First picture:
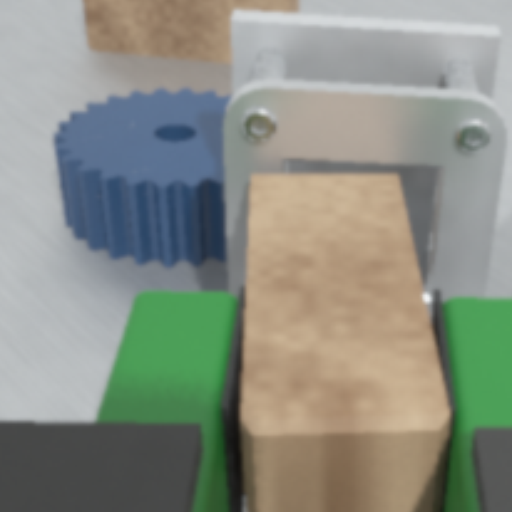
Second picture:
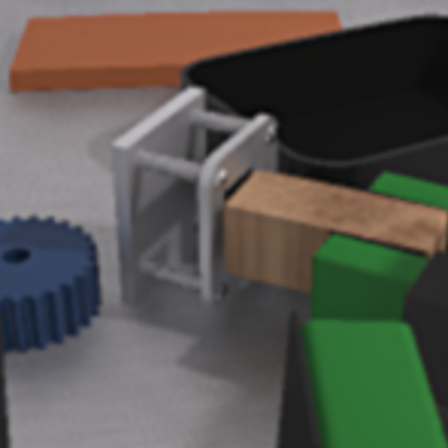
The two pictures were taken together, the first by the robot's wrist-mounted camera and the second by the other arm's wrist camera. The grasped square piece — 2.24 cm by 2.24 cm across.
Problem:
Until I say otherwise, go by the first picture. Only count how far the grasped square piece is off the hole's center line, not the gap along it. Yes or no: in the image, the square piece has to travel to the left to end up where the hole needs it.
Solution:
No
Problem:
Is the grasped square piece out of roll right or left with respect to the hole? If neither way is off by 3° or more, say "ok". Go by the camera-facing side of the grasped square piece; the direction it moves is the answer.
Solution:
ok
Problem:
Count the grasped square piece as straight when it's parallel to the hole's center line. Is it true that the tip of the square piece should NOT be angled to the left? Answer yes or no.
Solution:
yes
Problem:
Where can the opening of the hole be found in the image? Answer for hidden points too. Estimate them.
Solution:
(360, 232)
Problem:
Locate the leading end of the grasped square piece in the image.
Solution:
(324, 233)
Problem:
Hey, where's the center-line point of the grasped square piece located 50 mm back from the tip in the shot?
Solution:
(341, 442)
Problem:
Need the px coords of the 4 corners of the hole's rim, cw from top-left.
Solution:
(286, 162), (439, 170), (426, 296), (286, 290)
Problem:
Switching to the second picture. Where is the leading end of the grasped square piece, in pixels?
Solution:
(238, 220)
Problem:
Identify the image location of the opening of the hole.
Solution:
(244, 210)
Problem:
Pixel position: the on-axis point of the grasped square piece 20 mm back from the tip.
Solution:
(302, 234)
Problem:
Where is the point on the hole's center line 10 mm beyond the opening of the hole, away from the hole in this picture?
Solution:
(275, 218)
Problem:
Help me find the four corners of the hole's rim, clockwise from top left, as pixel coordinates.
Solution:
(226, 192), (262, 158), (262, 227), (226, 263)
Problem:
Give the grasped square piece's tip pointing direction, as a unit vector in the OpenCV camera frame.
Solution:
[-0.91, -0.25, 0.33]
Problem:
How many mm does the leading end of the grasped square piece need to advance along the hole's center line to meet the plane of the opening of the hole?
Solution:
0.8 mm
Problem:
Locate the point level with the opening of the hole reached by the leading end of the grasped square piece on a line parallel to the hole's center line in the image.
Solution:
(235, 219)
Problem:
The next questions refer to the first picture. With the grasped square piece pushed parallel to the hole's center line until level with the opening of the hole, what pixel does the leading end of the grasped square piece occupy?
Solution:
(324, 231)
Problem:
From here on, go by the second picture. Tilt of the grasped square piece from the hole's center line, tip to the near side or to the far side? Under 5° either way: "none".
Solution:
none
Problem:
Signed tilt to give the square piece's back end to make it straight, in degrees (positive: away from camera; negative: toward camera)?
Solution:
-3.1°
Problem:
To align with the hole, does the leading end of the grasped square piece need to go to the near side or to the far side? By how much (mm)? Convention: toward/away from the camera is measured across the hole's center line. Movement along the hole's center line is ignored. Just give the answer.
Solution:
Far side, 4.8 mm
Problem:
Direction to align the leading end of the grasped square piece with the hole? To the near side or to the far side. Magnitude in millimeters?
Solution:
Far side, 4.8 mm
